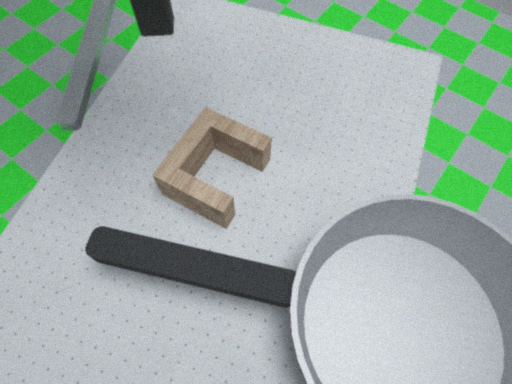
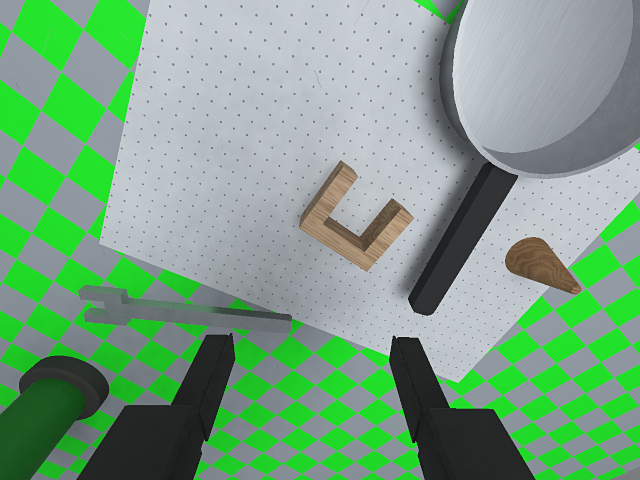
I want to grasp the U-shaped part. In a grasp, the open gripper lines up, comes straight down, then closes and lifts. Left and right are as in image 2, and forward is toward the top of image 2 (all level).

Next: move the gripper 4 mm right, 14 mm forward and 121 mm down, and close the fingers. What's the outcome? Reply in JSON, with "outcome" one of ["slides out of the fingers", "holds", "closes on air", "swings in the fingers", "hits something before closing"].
{"outcome": "closes on air"}

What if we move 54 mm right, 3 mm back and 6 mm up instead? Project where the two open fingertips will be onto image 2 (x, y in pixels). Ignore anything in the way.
(354, 360) and (515, 362)

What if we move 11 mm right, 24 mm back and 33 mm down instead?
(273, 335) and (392, 336)

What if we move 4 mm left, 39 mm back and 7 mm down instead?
(238, 392) and (372, 394)

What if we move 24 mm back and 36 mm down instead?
(254, 333) and (372, 335)
